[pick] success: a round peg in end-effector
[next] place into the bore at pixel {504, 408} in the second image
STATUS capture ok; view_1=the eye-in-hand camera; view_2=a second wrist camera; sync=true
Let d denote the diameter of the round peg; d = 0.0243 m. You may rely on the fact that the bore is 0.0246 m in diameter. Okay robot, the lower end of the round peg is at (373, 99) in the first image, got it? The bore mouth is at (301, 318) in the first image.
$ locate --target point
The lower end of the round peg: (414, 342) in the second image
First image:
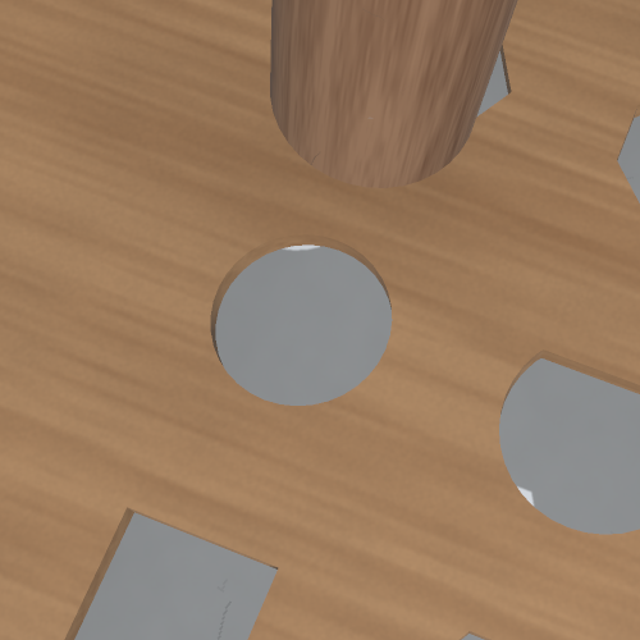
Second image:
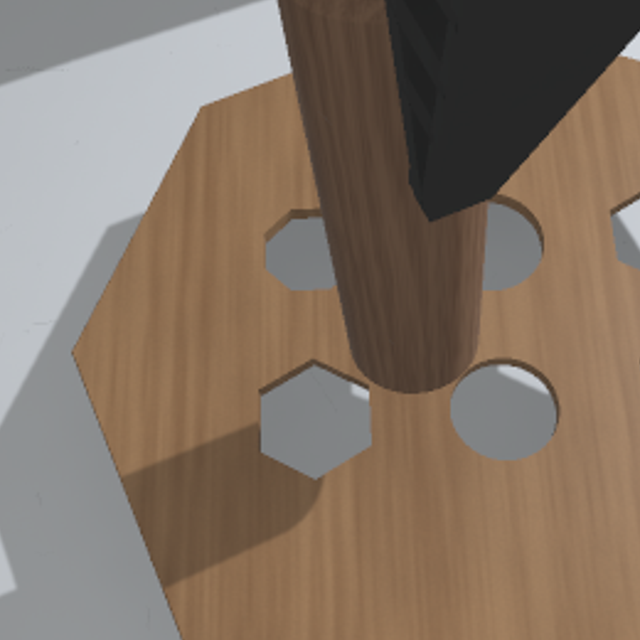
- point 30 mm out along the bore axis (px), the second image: (527, 348)
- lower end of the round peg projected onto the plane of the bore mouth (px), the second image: (411, 396)
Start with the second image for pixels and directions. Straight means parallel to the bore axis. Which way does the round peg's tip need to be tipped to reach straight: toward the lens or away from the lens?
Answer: Away from the lens, by 7°.
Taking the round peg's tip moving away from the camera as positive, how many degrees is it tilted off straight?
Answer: -7°
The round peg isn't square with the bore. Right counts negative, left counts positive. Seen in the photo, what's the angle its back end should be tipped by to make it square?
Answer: -5°
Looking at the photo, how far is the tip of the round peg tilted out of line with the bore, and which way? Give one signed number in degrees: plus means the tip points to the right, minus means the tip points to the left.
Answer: 5°
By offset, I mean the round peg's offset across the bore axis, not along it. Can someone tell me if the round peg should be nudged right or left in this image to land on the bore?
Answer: It should be nudged right.
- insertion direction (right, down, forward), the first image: [0.00, 0.29, 0.96]
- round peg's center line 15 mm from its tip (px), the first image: (386, 28)
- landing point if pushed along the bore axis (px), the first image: (385, 197)
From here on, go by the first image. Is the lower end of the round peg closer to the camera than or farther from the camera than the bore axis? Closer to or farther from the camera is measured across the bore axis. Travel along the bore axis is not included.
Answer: farther
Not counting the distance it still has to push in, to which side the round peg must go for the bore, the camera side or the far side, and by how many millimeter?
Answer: To the camera side, 15 mm.
